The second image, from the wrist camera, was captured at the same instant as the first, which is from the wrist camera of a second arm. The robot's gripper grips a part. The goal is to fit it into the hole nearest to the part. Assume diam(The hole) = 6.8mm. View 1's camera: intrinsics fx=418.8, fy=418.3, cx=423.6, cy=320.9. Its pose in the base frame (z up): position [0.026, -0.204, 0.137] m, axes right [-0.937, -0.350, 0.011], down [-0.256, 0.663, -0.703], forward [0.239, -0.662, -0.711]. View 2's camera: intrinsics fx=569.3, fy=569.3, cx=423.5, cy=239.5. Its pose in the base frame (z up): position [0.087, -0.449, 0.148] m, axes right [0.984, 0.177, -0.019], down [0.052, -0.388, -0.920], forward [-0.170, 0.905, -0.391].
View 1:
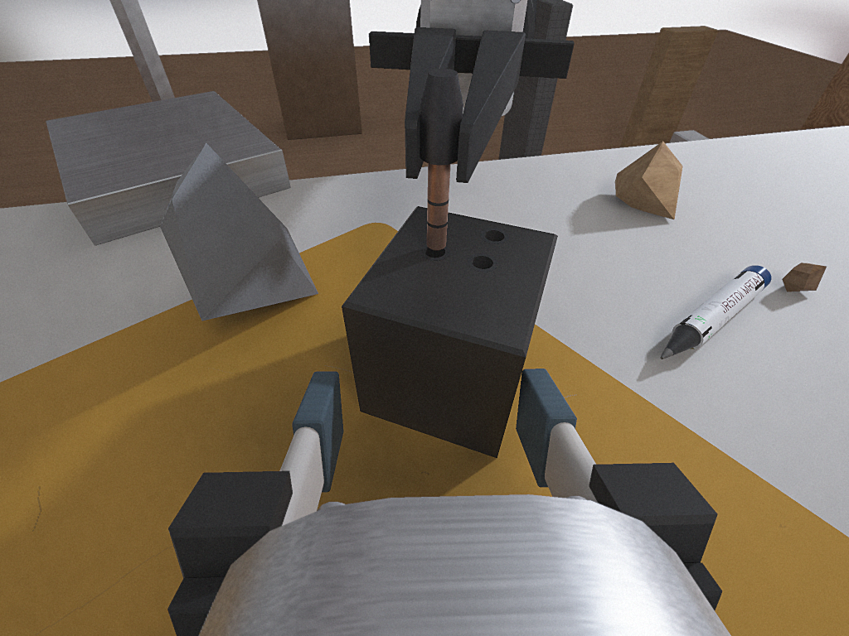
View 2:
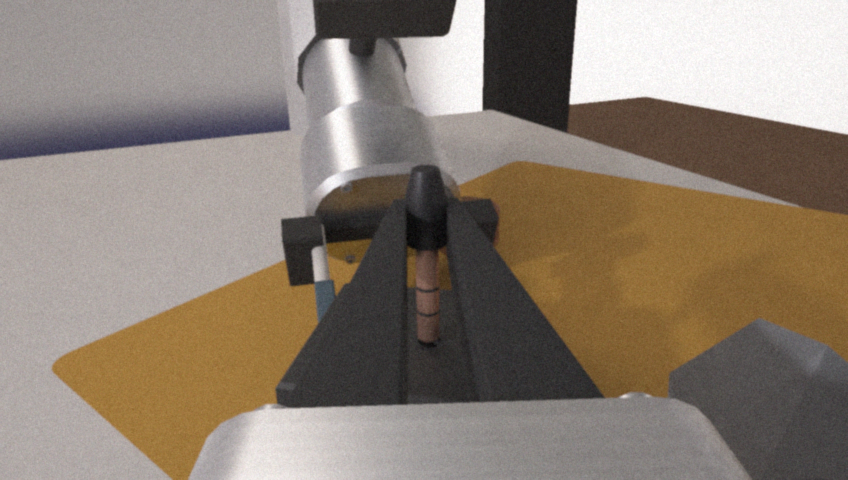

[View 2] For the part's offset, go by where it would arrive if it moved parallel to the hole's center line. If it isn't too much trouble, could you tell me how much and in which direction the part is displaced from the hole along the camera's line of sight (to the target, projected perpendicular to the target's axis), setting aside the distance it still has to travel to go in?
0.8 mm toward the camera
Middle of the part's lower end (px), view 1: (436, 246)
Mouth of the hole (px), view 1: (434, 251)
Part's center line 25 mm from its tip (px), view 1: (439, 173)
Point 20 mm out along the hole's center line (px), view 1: (436, 195)
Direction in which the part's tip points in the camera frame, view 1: [-0.01, 0.70, 0.71]
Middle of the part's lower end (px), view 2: (428, 338)
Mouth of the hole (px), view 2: (429, 341)
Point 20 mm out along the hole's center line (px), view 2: (428, 279)
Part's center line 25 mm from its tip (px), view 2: (427, 259)
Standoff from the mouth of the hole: 1.4 mm
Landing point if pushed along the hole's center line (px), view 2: (428, 342)
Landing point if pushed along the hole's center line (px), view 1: (436, 250)
